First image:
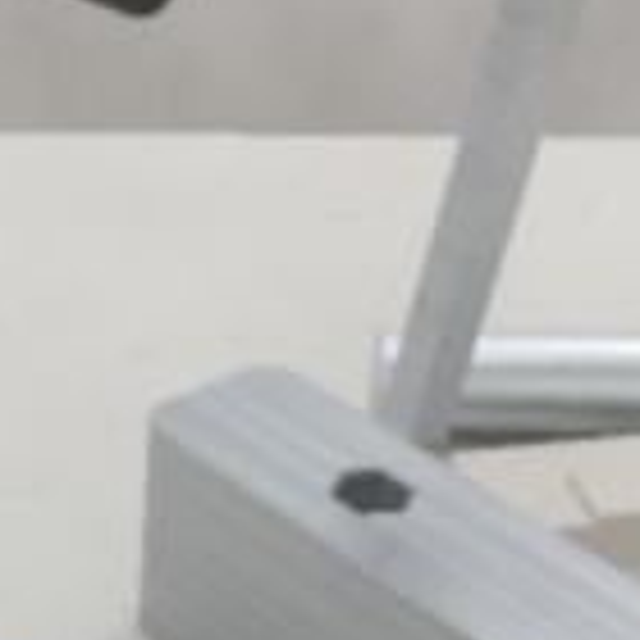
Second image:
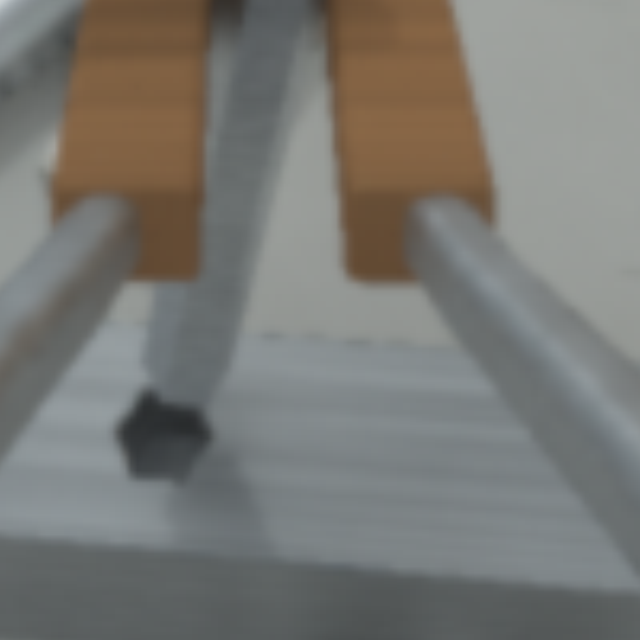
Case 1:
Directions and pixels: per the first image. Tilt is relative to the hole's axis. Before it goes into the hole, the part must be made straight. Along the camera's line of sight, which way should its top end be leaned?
Away from the camera
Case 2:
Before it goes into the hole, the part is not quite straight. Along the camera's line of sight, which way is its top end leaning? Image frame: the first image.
Toward the camera
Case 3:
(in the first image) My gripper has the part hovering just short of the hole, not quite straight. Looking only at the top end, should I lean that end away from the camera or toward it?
Away from the camera.
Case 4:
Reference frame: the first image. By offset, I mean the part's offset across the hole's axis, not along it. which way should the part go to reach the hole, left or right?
left
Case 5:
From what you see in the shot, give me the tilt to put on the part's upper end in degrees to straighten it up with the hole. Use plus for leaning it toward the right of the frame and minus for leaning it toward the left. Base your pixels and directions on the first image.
-8°
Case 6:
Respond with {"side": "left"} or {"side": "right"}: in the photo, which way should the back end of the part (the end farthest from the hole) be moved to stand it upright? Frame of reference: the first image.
{"side": "left"}
